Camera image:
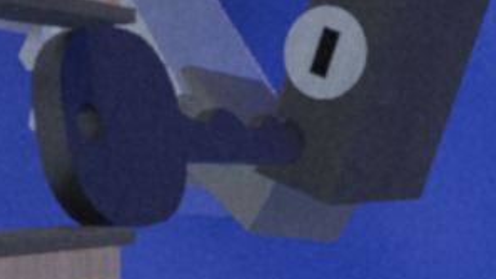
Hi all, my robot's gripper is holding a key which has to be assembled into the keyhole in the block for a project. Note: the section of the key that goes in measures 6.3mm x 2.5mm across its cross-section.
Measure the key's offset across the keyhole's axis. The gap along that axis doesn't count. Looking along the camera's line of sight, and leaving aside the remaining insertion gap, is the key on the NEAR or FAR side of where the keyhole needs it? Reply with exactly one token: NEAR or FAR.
FAR
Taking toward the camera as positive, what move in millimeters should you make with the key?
0.9 mm
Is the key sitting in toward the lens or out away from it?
out
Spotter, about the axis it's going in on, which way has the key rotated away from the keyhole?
Counterclockwise
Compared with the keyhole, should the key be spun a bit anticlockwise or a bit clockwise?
clockwise
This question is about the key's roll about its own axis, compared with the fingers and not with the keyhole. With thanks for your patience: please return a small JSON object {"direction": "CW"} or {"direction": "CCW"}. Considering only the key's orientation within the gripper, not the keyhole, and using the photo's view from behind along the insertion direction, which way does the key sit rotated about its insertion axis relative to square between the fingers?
{"direction": "CCW"}
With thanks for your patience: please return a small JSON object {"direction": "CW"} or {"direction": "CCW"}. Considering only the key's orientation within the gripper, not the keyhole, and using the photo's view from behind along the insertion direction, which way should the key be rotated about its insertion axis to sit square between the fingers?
{"direction": "CW"}
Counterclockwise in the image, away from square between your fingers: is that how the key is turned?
Yes
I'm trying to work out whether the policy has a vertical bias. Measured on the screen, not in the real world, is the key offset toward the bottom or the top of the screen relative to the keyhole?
Bottom
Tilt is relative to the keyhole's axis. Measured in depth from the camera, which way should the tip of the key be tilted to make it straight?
Toward the camera
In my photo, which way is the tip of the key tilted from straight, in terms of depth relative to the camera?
Away from the camera
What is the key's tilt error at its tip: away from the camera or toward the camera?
The tip is off by 2° away from the camera.
